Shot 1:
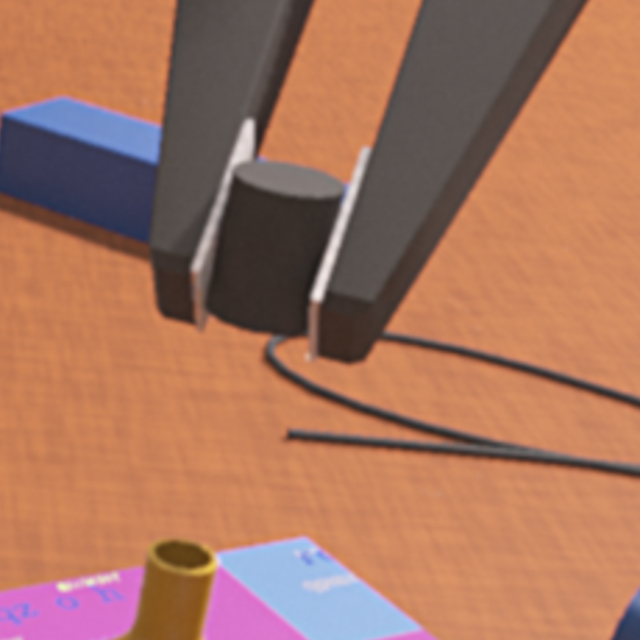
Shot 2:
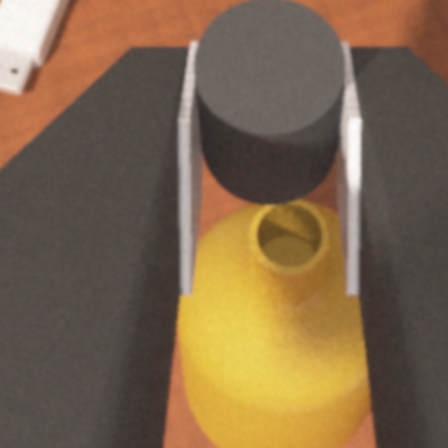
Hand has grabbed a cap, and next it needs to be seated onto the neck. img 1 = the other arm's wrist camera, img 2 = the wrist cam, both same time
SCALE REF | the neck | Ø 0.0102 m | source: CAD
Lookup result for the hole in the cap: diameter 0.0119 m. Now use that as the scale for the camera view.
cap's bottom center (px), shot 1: (258, 315)
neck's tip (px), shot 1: (183, 555)
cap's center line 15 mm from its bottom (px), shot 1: (283, 203)
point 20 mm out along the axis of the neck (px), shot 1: (208, 425)
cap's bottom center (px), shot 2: (269, 141)
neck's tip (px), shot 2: (289, 235)
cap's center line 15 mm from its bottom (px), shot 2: (269, 79)
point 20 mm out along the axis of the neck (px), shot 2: (293, 172)
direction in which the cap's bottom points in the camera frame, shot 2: [0.00, 0.53, 0.85]
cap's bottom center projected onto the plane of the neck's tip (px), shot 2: (265, 258)
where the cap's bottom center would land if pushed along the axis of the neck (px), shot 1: (208, 551)
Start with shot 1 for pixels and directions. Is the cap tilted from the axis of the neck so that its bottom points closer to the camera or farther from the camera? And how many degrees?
closer, 0.8 degrees
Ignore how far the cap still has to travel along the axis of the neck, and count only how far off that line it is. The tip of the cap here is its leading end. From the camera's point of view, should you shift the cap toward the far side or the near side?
The near side
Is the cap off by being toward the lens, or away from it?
Away from the lens, 2.5 mm.
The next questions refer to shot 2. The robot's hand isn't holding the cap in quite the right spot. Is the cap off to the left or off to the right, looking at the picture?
It's off to the left.
